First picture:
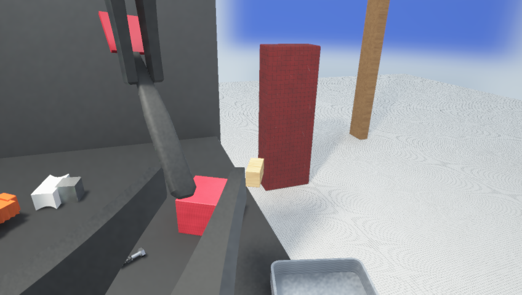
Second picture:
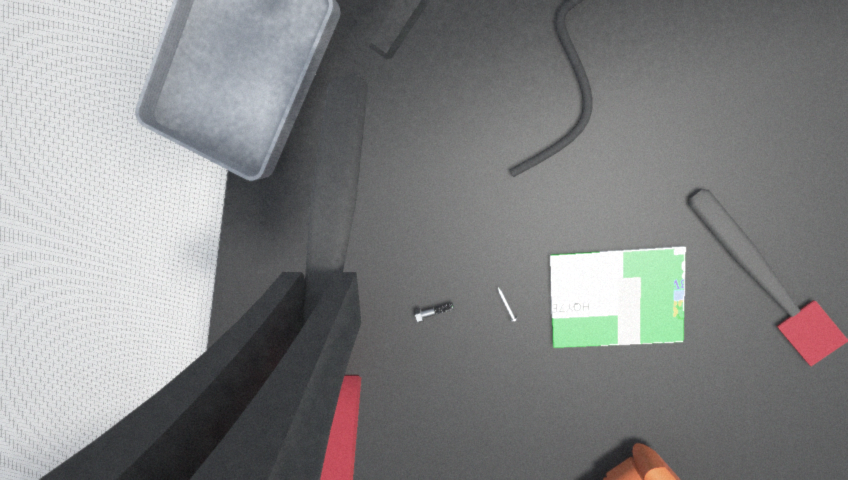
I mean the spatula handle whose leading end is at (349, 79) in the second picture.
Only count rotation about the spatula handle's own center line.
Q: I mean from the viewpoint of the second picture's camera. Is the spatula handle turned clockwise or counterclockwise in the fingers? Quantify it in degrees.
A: 8° counterclockwise
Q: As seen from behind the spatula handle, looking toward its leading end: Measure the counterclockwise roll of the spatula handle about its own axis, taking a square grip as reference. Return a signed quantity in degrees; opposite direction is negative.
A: 8
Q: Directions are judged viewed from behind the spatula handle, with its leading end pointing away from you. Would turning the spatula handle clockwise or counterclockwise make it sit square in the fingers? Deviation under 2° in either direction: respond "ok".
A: Clockwise
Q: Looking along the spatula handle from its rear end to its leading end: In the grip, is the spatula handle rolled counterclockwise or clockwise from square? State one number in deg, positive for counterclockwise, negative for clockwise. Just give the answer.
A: 8
